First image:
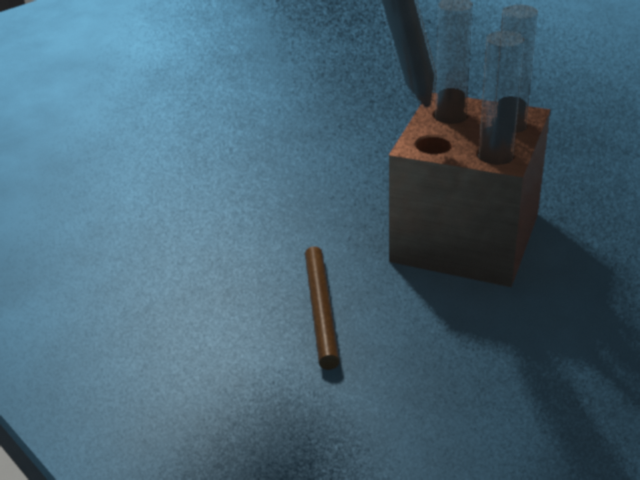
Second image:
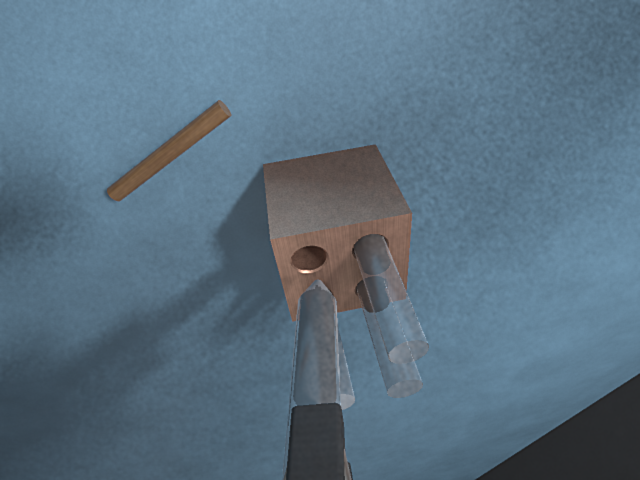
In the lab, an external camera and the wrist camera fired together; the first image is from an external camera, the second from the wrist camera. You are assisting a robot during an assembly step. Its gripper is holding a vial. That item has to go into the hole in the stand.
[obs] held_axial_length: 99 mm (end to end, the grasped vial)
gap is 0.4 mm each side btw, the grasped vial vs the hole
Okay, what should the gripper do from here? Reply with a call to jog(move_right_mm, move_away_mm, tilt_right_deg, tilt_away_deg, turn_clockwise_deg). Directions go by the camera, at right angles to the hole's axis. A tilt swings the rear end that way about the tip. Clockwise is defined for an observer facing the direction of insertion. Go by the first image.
jog(3.2, -2.4, 14, 4, 0)
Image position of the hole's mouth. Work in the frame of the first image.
x=433, y=144
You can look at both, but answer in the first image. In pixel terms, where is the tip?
x=427, y=106
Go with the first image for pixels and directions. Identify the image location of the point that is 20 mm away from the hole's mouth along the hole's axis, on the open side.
x=435, y=104
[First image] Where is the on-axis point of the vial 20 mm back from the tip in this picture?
x=416, y=67
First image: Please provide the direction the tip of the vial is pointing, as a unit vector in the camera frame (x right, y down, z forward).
[0.30, 0.73, 0.61]
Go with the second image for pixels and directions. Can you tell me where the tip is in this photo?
x=317, y=283
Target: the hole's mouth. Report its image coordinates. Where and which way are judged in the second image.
x=309, y=259
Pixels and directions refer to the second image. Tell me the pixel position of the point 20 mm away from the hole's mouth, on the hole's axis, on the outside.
x=316, y=293
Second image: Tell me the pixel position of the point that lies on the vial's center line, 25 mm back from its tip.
x=316, y=325
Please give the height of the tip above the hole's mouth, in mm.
17.9
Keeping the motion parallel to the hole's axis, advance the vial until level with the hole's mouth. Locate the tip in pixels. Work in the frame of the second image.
x=311, y=253
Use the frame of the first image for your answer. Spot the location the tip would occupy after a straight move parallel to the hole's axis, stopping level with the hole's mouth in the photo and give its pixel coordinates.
x=426, y=141
